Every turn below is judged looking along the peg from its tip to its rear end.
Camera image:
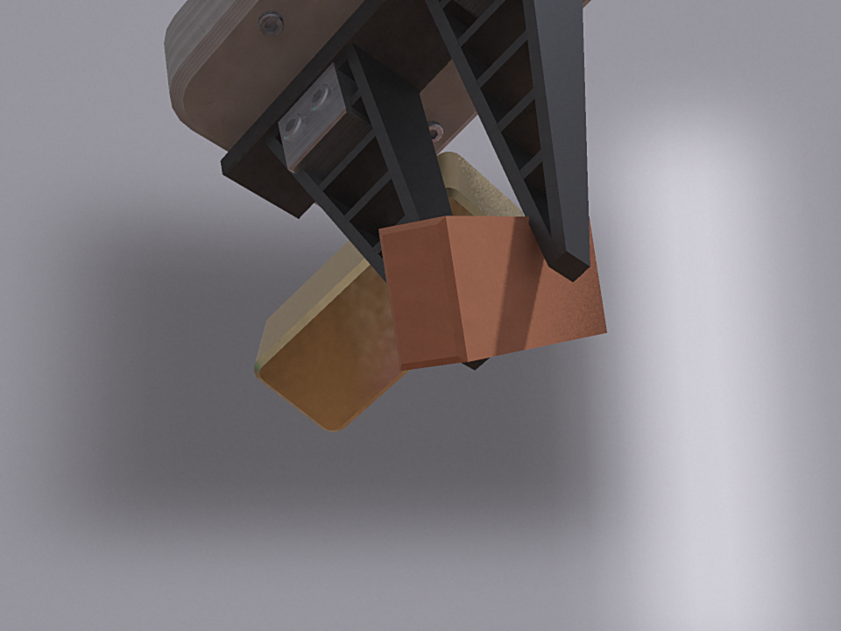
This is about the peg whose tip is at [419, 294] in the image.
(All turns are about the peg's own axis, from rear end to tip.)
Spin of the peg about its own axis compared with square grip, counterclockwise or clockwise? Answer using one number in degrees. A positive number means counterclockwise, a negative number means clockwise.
-31
